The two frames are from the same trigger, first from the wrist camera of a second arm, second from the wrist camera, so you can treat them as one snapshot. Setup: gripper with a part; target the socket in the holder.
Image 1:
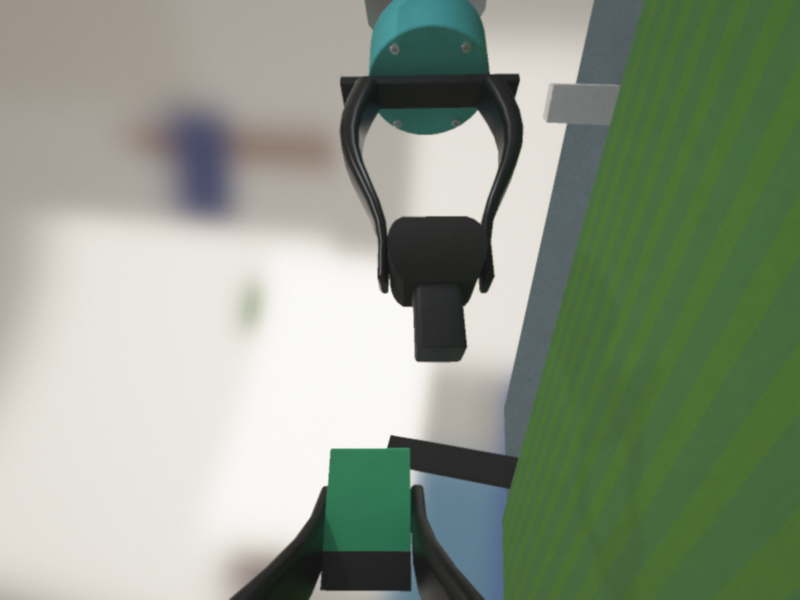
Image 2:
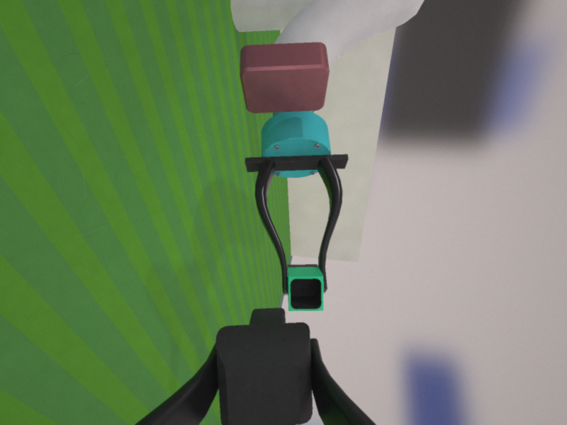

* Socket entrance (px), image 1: [373, 450]
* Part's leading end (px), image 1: [439, 355]
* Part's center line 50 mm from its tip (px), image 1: [432, 243]
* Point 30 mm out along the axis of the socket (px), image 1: [375, 361]
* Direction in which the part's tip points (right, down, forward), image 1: [0.02, 0.90, -0.43]
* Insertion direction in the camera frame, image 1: [0.00, 0.91, -0.42]
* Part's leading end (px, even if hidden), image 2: [269, 323]
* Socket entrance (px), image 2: [305, 293]
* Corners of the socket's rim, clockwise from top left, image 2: [290, 278], [321, 278], [321, 309], [290, 309]
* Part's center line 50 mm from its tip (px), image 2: [264, 385]
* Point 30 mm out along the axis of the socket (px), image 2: [310, 312]
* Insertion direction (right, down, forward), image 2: [0.00, -0.05, 1.00]
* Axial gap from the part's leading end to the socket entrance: 33.3 mm
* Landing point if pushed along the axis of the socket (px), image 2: [271, 301]
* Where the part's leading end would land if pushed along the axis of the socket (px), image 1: [444, 451]
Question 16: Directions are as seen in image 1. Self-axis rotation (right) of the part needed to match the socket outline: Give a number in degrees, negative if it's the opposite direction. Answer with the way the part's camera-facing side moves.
-1.5
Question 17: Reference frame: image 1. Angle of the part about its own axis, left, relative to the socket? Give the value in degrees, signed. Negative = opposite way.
-1.5
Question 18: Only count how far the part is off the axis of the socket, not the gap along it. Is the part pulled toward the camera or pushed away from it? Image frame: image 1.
pushed
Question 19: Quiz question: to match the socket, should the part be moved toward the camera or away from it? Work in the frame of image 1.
Toward it
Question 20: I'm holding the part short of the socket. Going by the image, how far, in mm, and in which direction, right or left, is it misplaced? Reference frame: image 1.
23.5 mm, right
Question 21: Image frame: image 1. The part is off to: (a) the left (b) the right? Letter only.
b
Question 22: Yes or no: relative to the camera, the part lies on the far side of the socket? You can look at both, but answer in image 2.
Yes
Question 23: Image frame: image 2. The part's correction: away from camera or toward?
Toward the camera.
